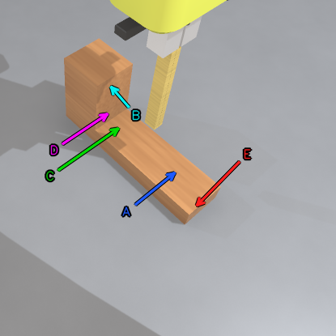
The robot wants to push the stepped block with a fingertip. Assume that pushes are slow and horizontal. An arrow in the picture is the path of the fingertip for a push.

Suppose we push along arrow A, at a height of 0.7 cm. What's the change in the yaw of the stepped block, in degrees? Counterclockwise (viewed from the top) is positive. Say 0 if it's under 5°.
20
